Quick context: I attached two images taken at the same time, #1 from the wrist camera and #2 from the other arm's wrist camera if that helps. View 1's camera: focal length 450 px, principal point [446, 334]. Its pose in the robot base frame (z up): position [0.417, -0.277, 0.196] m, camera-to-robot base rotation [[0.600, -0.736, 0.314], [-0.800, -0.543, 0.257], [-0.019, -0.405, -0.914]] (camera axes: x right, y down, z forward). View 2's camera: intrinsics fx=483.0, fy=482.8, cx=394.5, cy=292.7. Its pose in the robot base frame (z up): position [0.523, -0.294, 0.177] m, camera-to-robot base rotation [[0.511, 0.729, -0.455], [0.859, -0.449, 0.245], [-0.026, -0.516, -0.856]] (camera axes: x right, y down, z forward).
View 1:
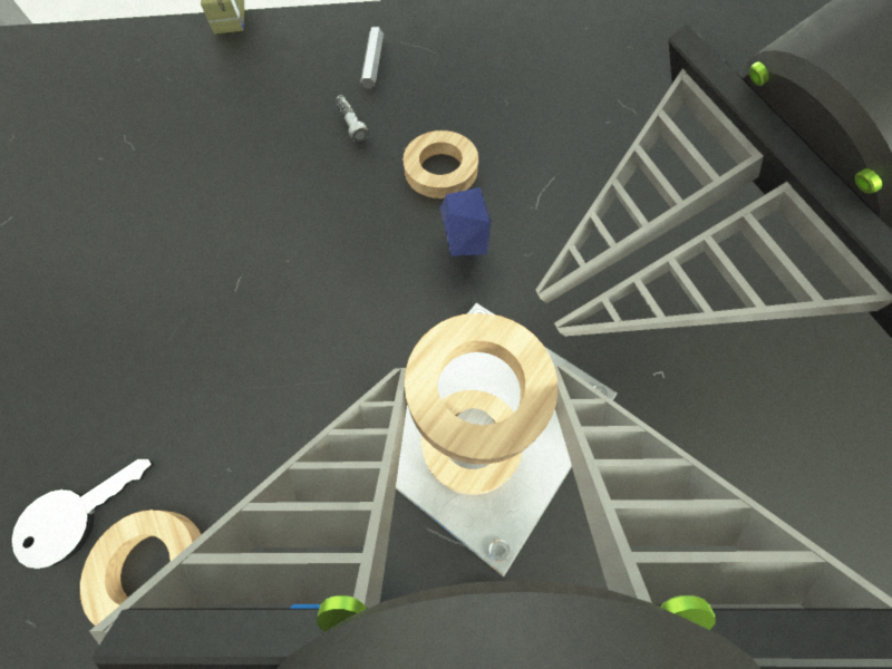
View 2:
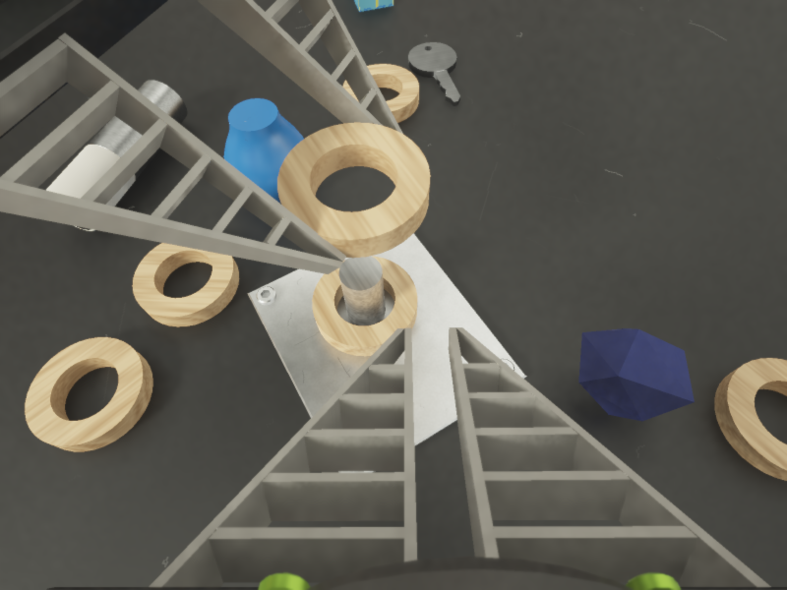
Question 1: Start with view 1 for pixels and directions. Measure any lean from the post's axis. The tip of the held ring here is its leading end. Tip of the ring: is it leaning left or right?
Left.
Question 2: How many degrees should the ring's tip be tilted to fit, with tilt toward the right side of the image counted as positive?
2°
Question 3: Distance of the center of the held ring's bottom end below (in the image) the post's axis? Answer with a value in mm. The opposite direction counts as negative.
-2.1
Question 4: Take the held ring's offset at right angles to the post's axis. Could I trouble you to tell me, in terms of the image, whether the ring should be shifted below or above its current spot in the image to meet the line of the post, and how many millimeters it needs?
Below, 2.1 mm
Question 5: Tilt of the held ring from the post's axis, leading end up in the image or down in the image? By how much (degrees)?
down, 1°
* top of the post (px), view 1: [474, 428]
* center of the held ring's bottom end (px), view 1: [478, 390]
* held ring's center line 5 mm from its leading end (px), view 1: [480, 384]
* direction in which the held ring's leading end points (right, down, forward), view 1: [-0.02, 0.43, 0.90]
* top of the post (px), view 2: [360, 272]
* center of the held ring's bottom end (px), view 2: [356, 197]
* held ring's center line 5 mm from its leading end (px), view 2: [354, 184]
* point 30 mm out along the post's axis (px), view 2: [350, 207]
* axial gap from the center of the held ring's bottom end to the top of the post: 34.3 mm
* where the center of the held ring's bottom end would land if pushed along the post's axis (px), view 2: [367, 273]
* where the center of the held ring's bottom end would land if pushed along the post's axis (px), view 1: [473, 422]
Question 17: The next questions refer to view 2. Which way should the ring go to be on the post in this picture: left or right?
left
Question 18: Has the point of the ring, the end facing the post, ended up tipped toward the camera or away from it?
Away from it
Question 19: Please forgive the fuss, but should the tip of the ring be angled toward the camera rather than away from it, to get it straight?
Yes
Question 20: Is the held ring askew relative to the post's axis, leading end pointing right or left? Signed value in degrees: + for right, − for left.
0
